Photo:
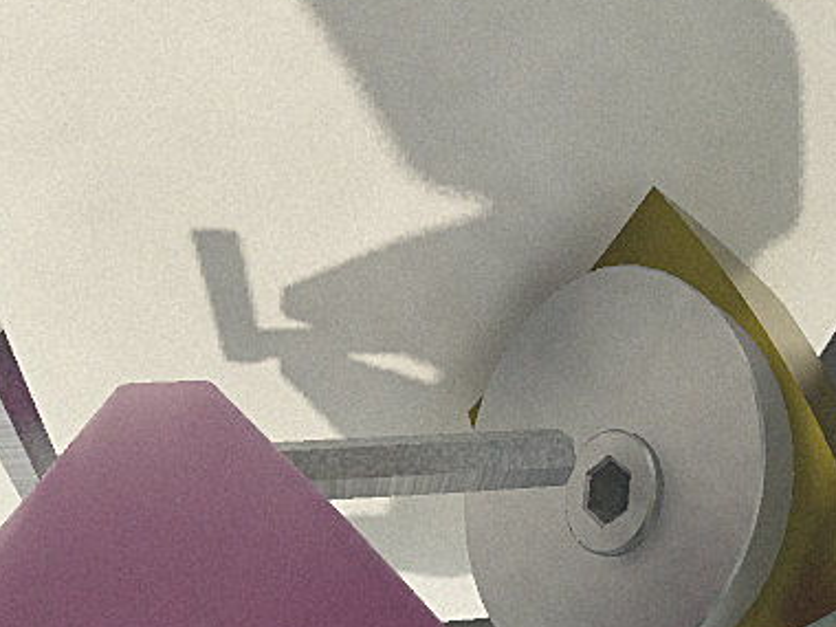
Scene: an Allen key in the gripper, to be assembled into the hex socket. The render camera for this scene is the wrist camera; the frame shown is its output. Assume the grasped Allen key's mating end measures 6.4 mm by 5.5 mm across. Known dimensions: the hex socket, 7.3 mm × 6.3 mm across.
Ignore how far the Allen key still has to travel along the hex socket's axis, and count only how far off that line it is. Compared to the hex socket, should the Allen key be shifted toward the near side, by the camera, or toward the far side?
Toward the near side, 3.0 mm.
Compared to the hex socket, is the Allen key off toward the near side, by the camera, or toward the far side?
Toward the far side, 3.0 mm.
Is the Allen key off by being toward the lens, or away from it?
Away from the lens, 3.0 mm.
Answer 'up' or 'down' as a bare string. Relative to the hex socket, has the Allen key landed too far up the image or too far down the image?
up
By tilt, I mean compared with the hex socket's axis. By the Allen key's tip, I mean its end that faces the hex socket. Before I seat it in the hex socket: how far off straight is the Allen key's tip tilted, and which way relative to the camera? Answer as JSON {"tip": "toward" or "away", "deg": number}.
{"tip": "toward", "deg": 15}
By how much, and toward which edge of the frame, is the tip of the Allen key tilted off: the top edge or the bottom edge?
15° toward the top edge
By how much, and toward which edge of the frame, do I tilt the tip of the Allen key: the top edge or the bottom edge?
15° toward the bottom edge
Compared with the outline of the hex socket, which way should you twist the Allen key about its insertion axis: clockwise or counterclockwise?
Twist it clockwise.
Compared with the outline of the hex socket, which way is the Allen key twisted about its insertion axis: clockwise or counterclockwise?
It's twisted counterclockwise.
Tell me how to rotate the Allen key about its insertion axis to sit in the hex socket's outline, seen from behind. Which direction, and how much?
Clockwise, 8 degrees
